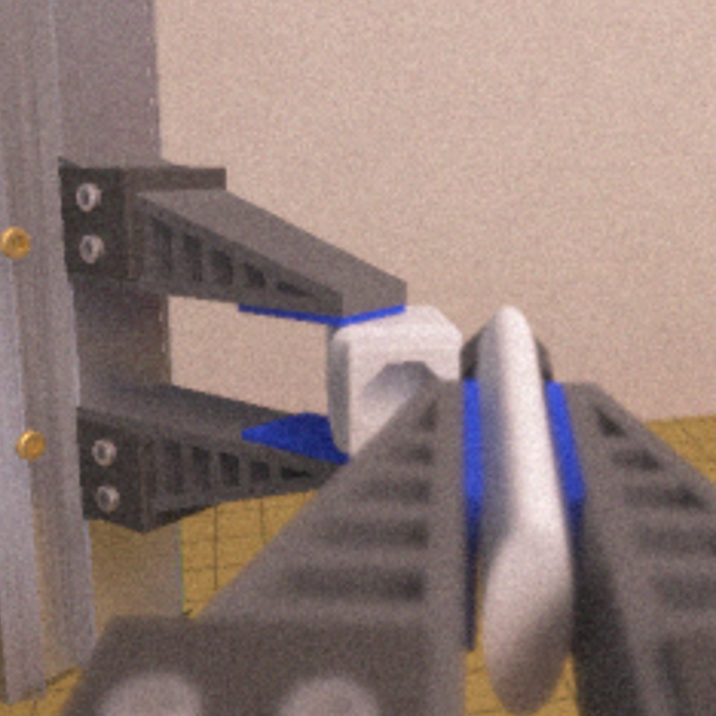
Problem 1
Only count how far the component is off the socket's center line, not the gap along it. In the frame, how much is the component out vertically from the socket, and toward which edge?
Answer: 9.9 mm, toward the top edge

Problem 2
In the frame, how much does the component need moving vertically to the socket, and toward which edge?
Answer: 9.9 mm, toward the bottom edge

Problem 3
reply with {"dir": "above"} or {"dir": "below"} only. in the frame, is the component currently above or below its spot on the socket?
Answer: {"dir": "above"}

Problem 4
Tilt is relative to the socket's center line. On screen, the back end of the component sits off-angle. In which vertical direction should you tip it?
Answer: Up

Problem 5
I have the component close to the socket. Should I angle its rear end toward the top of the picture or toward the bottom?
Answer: Top

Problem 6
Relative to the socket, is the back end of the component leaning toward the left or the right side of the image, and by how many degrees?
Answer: Toward the left side, 10.8 degrees

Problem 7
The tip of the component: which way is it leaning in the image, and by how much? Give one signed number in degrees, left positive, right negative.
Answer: -10.8°

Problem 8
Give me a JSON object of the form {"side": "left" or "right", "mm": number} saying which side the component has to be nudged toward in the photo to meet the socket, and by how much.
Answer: {"side": "left", "mm": 8.0}
